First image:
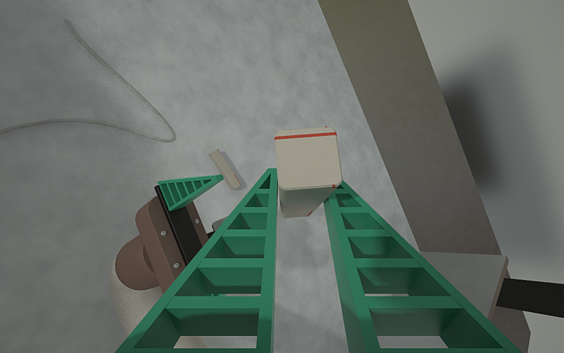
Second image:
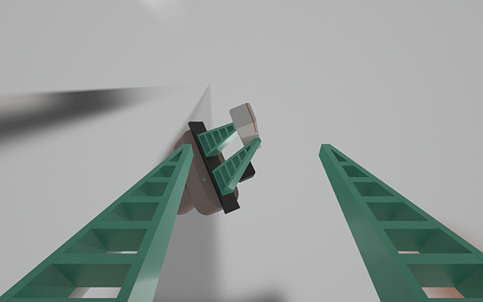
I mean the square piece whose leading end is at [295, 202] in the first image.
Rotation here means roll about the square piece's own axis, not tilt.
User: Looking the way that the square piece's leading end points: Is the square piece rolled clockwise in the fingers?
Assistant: No
